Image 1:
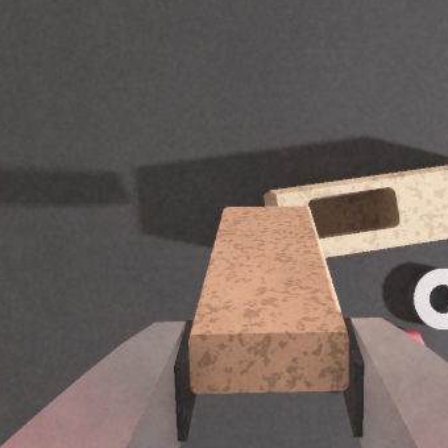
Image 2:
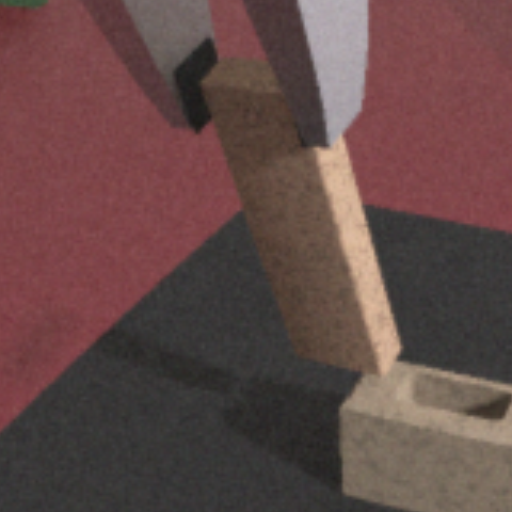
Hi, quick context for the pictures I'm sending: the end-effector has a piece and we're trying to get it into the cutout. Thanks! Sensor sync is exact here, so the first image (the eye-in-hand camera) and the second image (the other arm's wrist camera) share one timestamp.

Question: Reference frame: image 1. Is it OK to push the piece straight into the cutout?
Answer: No. Tilt the piece's rear end 4° to the right and 16° toward the top of the picture, pivoting on its tip. Roll it 7° anticlockwise, as seen from its rear end. Shift the piece 33 mm to the right and 4 mm toward the top of the picture. Then guide it straight in.
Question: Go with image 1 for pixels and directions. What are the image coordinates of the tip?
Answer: (266, 223)
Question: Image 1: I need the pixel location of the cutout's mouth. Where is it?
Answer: (354, 212)
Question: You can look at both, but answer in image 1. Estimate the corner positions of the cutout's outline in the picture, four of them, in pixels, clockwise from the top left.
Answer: (307, 198), (394, 186), (401, 226), (313, 239)
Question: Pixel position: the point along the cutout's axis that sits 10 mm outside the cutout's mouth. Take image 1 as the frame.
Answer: (360, 211)
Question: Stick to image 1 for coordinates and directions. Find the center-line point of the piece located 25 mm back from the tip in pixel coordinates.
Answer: (267, 245)
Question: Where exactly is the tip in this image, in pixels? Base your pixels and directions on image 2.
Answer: (348, 351)
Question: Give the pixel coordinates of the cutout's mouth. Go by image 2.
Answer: (453, 395)
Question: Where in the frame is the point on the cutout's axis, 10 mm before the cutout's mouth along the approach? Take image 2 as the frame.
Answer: (454, 367)
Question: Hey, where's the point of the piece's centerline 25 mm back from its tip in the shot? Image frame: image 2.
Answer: (328, 290)
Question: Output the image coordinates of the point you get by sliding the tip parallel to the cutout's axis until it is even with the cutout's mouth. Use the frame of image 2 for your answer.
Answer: (348, 370)
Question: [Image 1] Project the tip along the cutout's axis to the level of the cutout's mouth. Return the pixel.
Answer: (265, 223)
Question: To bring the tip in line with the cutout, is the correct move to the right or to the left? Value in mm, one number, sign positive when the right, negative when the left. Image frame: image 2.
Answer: 31
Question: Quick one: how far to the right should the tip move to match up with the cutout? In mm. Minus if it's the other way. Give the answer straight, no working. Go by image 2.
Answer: 31
